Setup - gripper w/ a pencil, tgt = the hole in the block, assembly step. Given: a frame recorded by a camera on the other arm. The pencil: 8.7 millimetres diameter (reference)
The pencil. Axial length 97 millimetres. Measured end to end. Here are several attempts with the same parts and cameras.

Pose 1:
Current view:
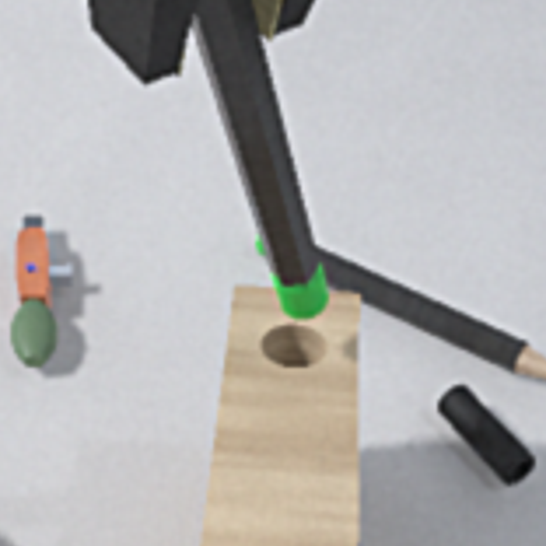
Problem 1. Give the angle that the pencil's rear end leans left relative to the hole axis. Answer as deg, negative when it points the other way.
+13.0
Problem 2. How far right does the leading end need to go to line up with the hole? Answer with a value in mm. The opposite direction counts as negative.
-1.6
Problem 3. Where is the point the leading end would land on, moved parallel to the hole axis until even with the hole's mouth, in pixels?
(302, 351)

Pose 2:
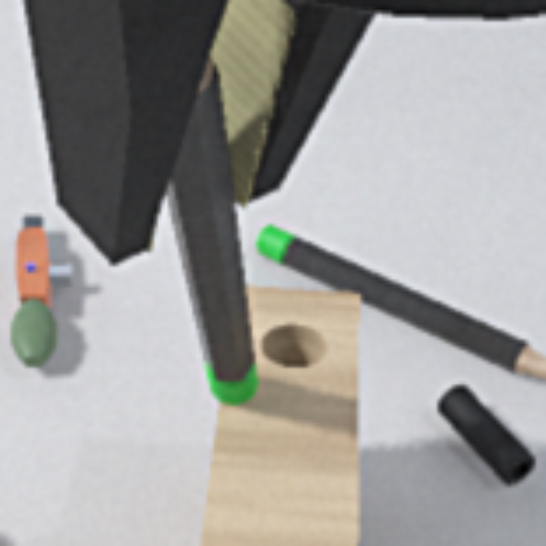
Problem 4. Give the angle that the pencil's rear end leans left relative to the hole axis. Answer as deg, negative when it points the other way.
+3.6
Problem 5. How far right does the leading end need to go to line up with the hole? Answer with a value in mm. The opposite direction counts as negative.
+10.5
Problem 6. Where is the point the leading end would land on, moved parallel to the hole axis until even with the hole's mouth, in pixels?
(234, 391)

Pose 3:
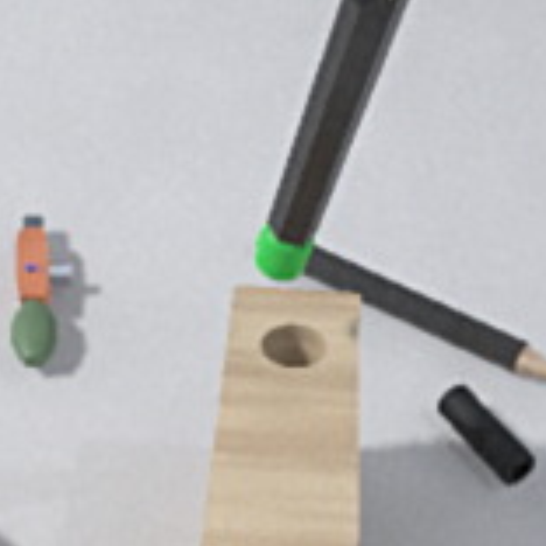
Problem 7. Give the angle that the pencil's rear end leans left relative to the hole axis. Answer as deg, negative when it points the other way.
-12.4
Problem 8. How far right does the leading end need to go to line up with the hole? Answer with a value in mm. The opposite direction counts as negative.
+3.8
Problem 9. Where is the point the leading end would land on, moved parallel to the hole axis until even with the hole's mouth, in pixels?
(274, 335)

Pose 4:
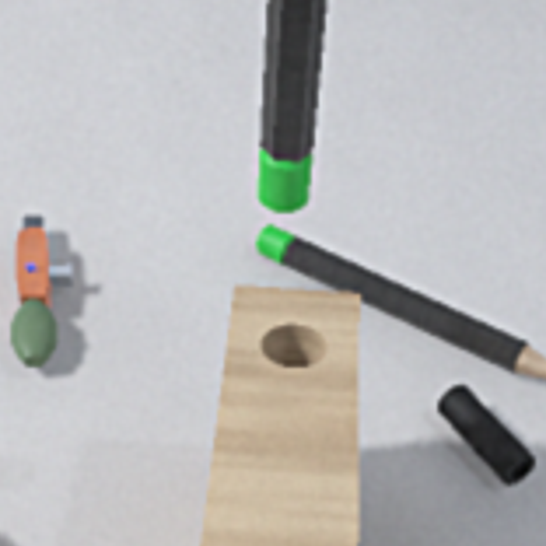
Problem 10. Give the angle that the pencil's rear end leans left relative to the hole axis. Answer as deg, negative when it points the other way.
-1.1
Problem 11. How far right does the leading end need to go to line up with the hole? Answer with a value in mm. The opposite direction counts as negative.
+3.4
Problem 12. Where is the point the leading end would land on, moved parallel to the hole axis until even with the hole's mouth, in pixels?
(276, 333)

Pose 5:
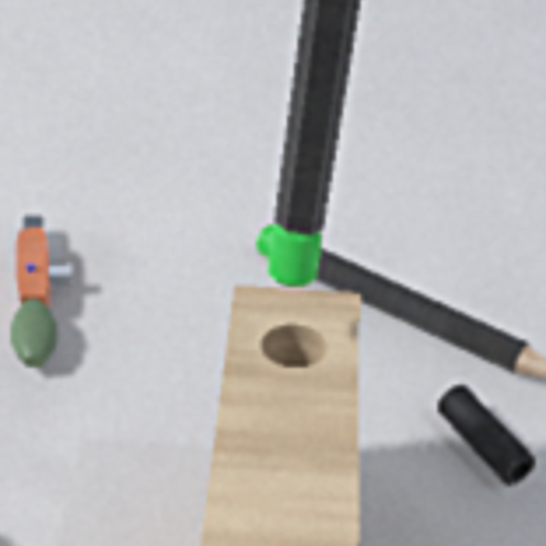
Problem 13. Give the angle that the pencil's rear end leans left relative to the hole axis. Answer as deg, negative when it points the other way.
-4.8
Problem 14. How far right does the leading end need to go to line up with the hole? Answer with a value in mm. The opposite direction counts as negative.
+1.3
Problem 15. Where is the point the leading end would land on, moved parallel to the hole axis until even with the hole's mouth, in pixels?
(287, 340)
